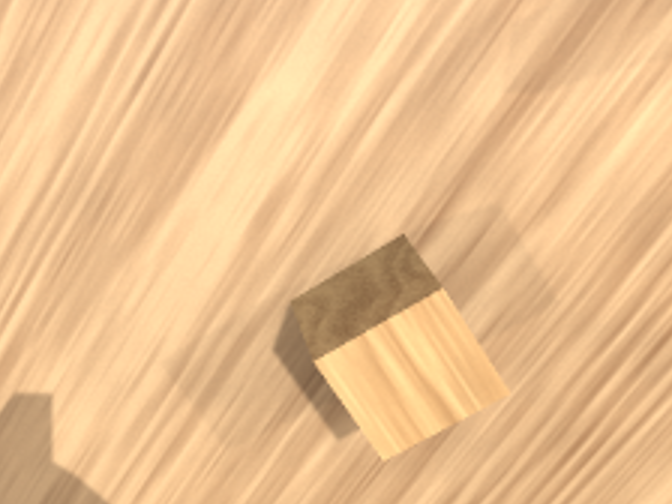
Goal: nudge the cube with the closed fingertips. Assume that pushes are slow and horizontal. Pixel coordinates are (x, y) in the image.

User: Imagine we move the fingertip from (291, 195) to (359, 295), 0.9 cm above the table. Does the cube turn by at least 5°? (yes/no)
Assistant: no
